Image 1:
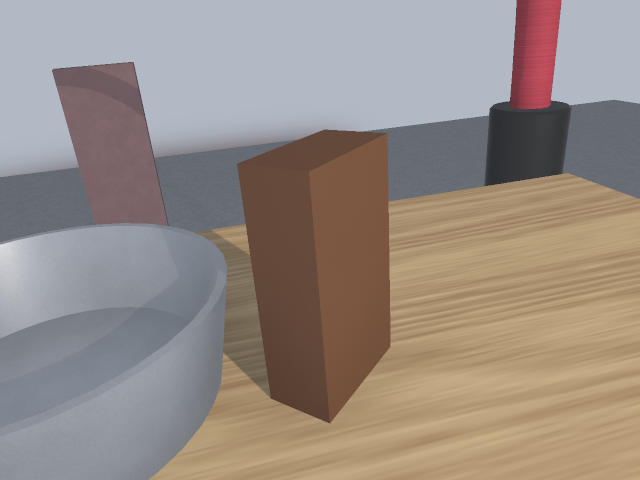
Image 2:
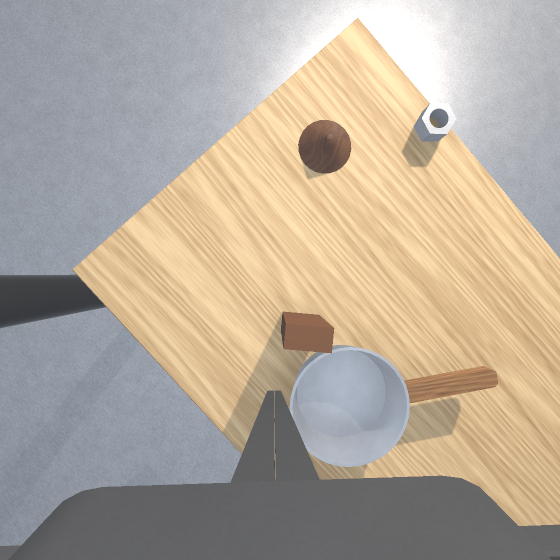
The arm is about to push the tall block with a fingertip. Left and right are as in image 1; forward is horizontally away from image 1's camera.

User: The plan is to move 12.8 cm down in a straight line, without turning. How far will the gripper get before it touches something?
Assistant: All the way
